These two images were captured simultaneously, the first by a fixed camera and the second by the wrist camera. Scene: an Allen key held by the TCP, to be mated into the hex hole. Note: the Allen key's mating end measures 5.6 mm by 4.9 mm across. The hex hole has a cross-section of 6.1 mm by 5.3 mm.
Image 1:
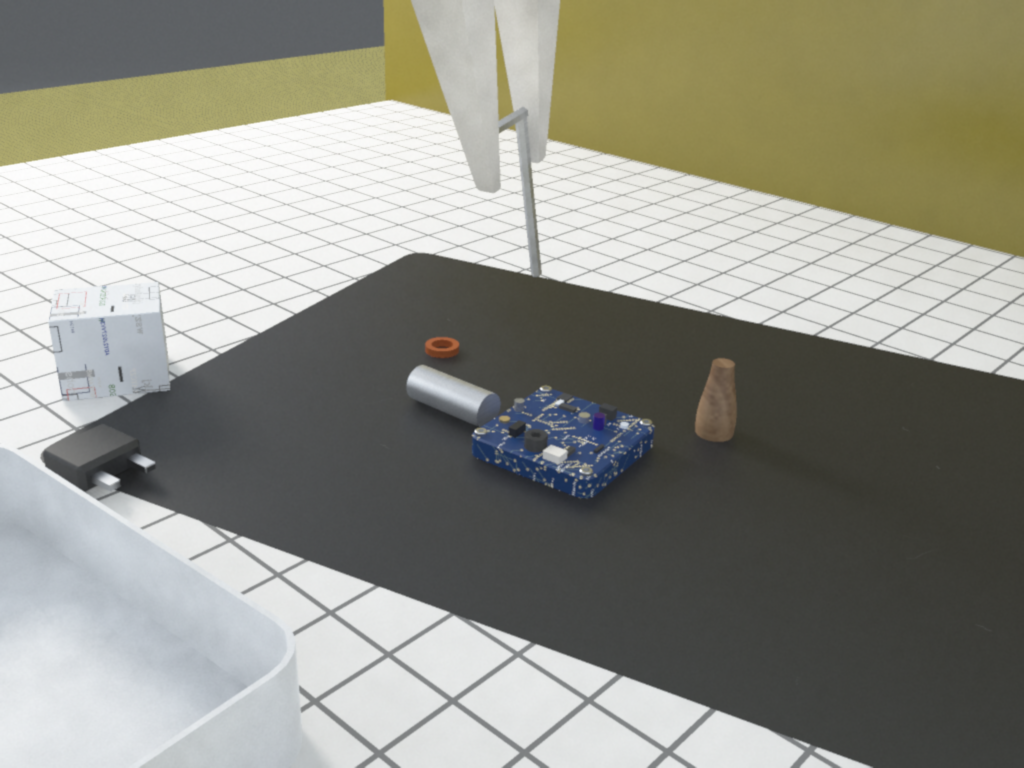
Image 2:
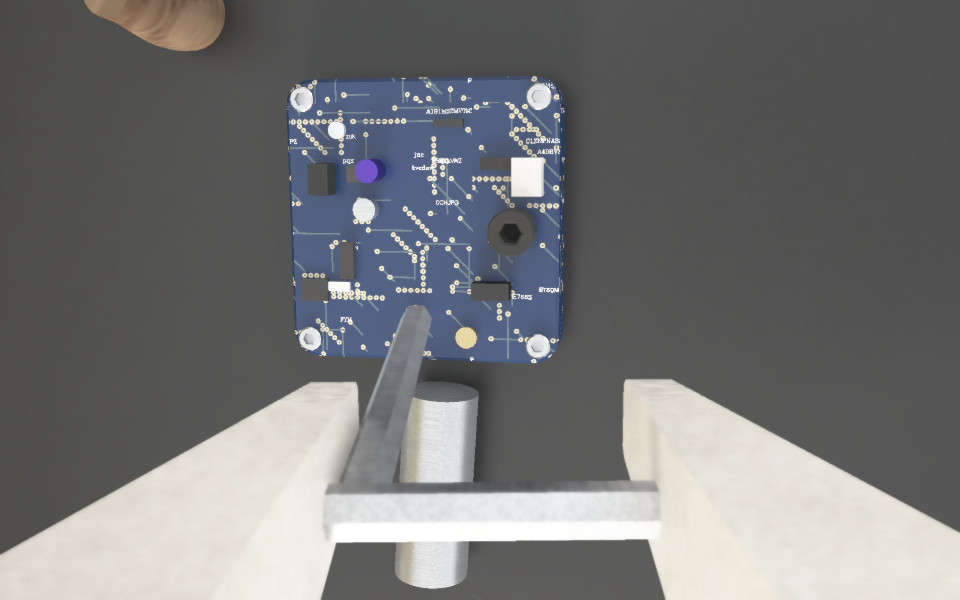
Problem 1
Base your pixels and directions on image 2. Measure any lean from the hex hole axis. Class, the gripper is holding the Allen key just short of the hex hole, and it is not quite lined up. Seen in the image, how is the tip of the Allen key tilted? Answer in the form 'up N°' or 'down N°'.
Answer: up 2°
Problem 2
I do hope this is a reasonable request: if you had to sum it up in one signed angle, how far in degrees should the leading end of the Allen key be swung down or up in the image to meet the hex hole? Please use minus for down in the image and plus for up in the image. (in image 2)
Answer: -2°
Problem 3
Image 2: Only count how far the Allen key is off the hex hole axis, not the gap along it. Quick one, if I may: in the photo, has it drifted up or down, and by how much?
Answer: Down, 6.4 mm
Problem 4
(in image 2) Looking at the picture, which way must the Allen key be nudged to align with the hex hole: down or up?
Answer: Up
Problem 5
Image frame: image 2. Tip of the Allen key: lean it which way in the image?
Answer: Right
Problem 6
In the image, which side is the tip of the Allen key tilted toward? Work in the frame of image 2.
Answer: Left
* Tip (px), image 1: [536, 274]
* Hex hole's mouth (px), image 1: [536, 434]
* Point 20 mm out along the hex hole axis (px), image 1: [538, 401]
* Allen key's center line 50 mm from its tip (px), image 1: [527, 183]
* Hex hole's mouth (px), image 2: [509, 233]
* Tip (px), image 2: [416, 318]
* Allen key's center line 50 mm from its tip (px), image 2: [389, 403]
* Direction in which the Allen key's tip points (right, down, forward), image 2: [0.00, -0.20, 0.98]
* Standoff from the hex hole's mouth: 89.5 mm
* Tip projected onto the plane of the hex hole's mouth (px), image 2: [500, 257]
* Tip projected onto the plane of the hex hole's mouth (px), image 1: [529, 428]
